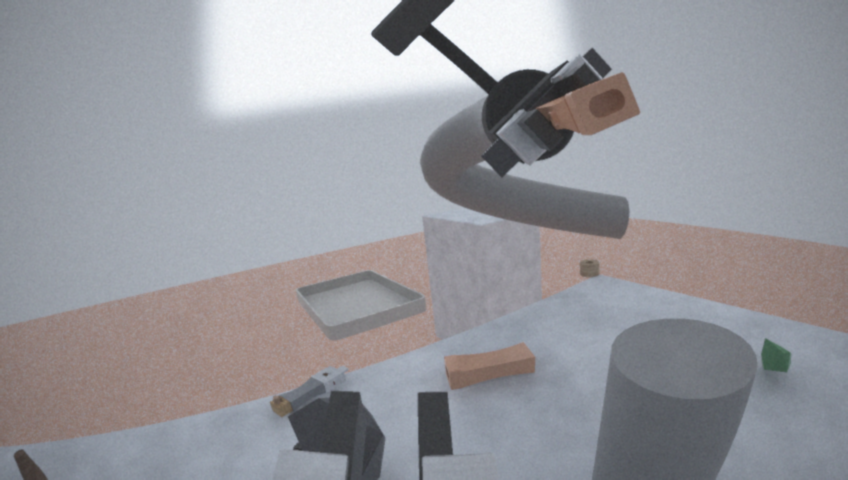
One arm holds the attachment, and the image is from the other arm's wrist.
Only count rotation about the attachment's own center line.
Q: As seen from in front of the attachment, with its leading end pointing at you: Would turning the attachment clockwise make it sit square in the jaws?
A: No

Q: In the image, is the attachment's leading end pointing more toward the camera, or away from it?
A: Toward
